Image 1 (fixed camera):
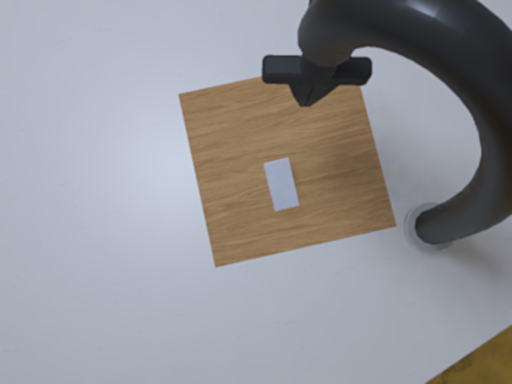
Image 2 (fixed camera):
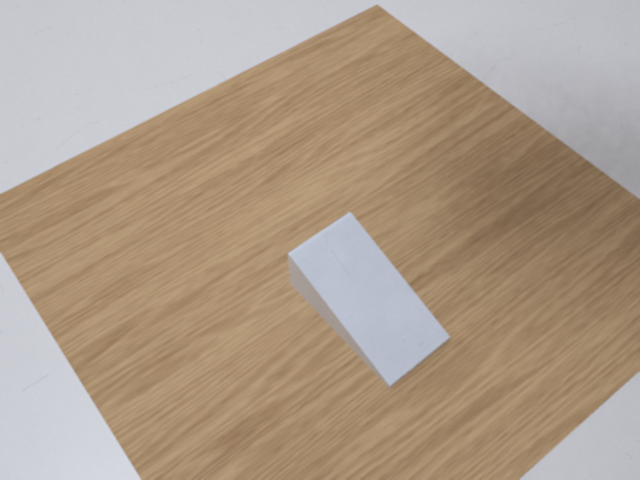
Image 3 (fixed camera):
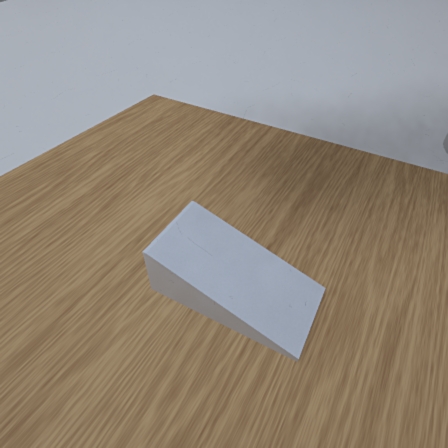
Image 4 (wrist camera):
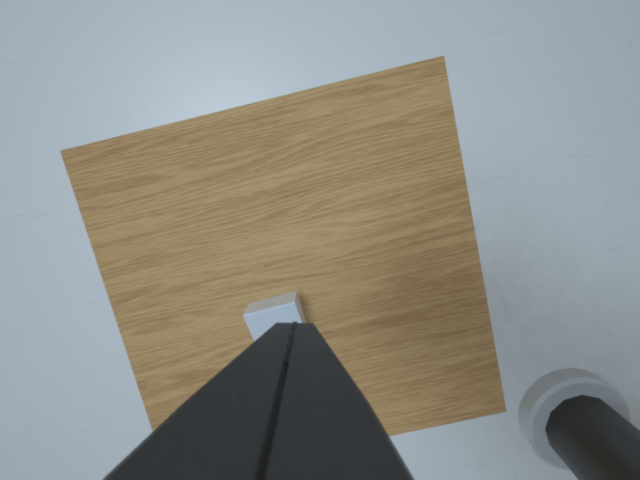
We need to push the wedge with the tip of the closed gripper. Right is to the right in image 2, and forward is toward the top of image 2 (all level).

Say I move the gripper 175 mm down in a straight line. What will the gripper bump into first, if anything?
Nothing
